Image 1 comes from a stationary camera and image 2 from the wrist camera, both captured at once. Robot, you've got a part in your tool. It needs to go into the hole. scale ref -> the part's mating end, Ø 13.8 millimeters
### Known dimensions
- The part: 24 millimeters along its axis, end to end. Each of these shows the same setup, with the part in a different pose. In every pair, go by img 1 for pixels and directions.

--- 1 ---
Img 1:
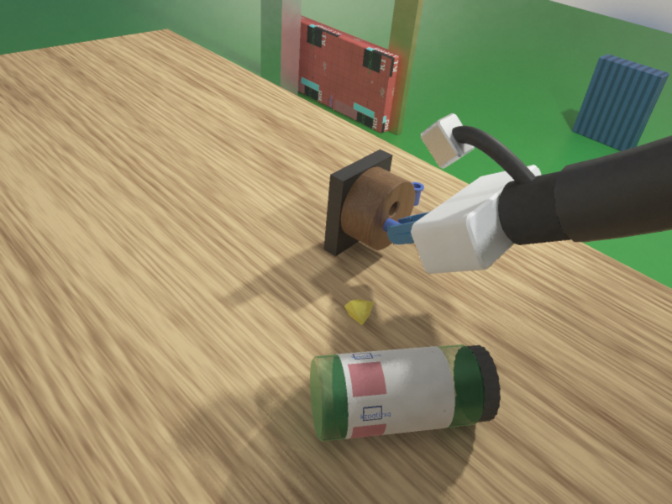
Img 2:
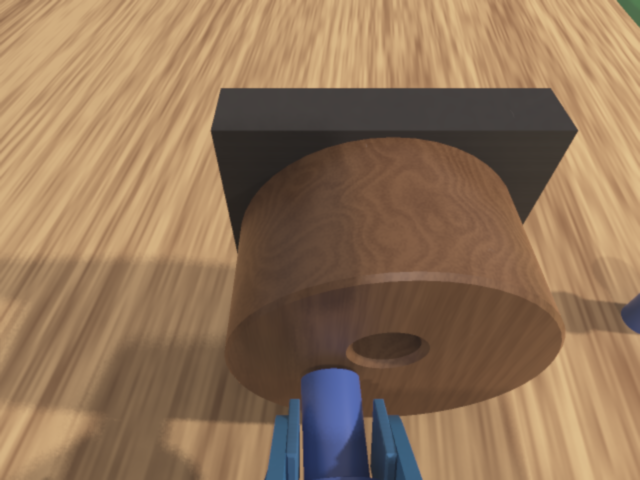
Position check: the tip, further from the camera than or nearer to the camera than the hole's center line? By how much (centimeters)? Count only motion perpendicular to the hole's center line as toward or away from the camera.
0.28 cm nearer

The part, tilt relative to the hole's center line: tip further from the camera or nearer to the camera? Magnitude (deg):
2.4° nearer

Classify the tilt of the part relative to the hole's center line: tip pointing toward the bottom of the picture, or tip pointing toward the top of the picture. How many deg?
0.7° down

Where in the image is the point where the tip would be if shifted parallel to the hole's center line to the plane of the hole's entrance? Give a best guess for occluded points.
(385,223)

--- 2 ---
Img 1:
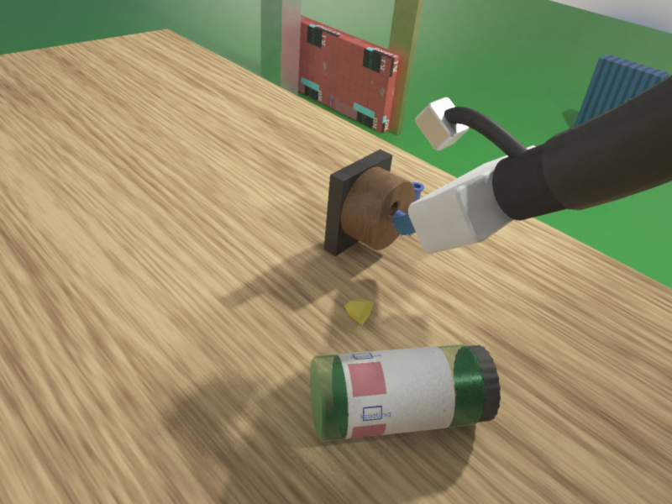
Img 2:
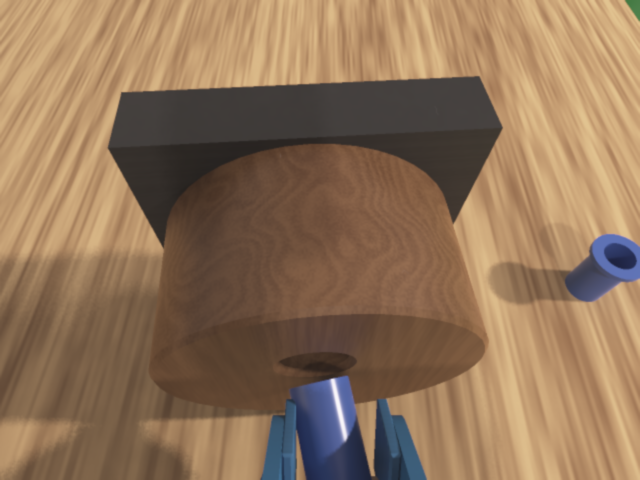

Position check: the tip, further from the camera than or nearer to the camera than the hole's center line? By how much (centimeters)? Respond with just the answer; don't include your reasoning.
0.48 cm further

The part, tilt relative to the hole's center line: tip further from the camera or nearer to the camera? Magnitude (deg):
14.0° nearer

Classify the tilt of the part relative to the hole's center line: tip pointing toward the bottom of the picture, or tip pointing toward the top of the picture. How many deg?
5.3° up

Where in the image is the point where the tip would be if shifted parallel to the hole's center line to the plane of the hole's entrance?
(393,214)

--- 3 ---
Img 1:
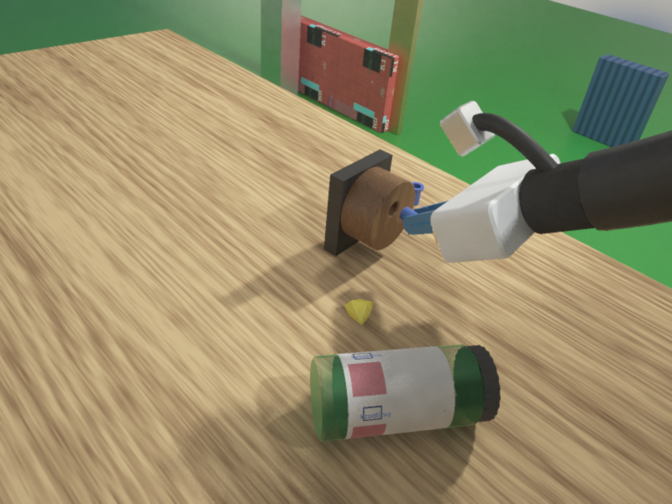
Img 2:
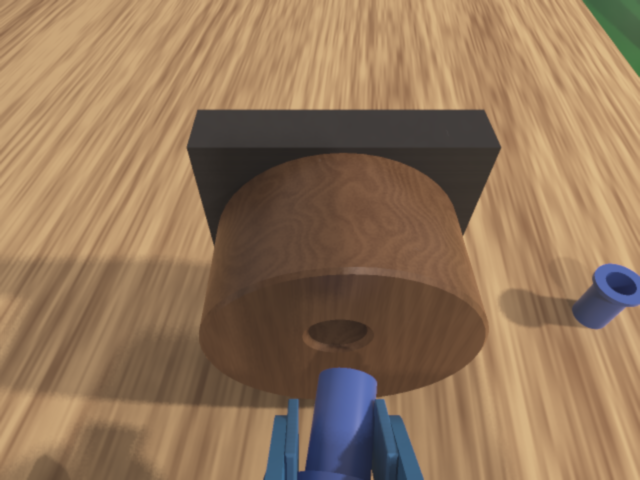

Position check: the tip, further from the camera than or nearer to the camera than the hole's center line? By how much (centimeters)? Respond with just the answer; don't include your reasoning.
0.14 cm further

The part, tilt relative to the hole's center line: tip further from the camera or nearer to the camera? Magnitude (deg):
7.7° further

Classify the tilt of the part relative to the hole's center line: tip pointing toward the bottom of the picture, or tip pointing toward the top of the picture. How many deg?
5.0° up

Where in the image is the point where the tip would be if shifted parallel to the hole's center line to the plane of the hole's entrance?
(395,208)

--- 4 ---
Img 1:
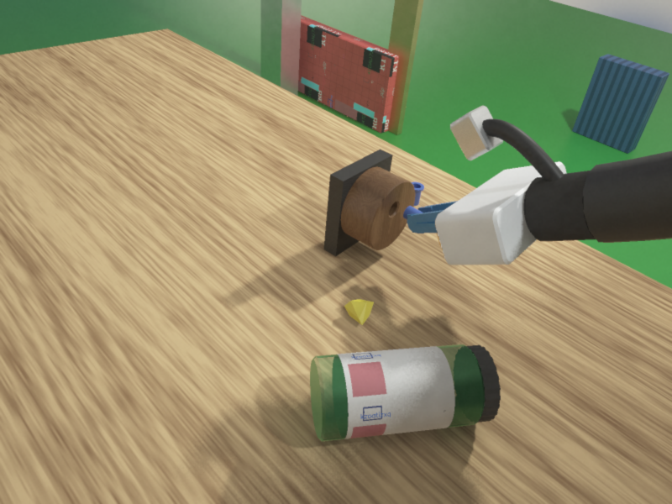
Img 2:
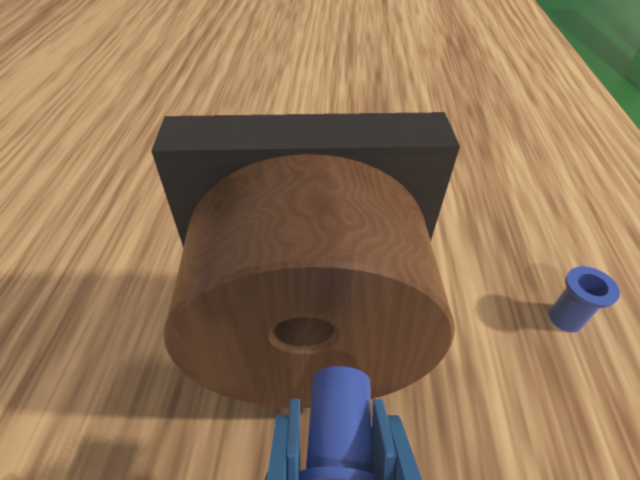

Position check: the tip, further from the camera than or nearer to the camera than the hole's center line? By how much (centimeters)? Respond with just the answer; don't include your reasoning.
0.81 cm further

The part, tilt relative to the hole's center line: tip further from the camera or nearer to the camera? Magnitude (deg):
5.8° further

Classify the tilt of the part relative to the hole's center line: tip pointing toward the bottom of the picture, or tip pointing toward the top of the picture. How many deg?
1.9° up

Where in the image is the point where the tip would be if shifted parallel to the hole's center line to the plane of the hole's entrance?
(398,207)

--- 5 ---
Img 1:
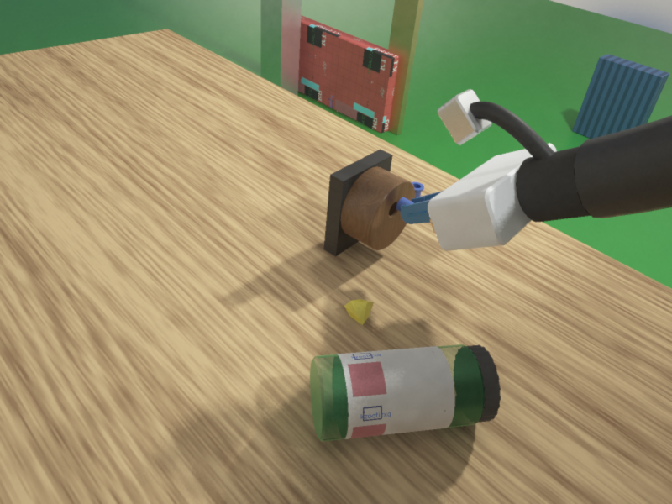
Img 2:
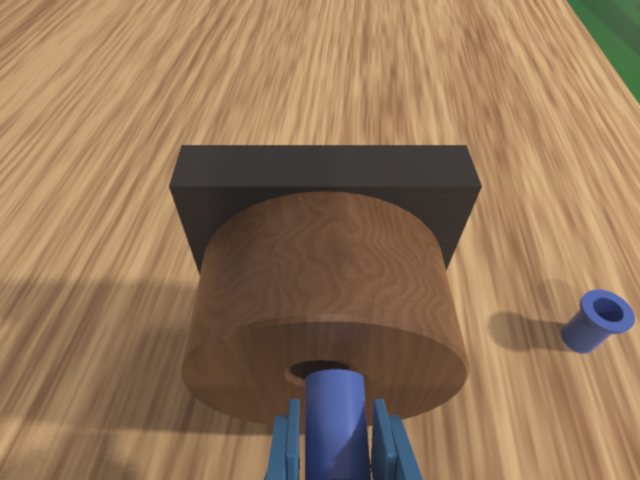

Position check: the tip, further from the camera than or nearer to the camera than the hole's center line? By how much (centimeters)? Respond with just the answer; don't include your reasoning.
0.16 cm nearer

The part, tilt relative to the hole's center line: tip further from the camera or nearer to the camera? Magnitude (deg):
2.1° nearer

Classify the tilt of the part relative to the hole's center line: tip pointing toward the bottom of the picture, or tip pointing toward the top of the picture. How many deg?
2.6° up

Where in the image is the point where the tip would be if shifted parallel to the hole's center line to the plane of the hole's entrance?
(397,201)

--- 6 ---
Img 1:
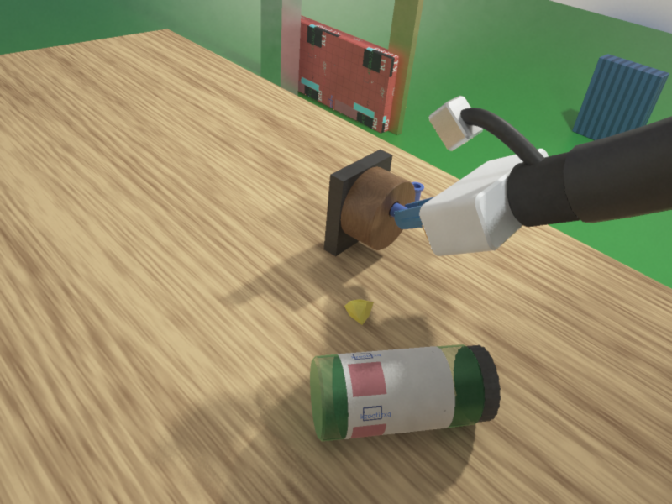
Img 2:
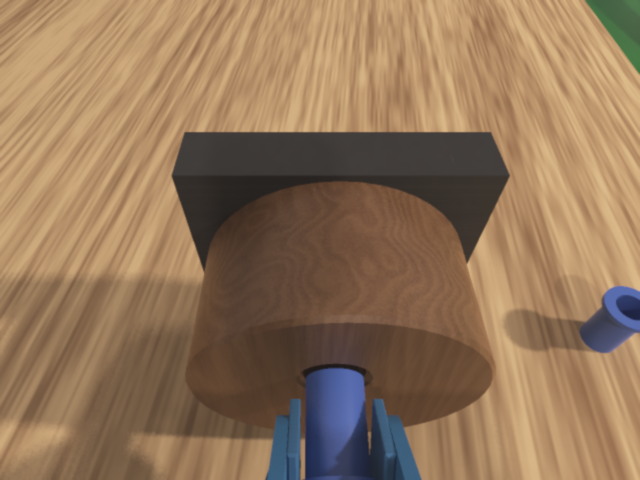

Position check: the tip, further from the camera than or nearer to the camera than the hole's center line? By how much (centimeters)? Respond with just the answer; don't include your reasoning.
0.00 cm

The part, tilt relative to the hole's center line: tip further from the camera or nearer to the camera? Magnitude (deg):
0.0°

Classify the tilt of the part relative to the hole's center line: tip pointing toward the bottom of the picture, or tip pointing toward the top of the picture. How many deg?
0.0°

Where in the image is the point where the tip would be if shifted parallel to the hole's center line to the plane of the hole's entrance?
(394,209)
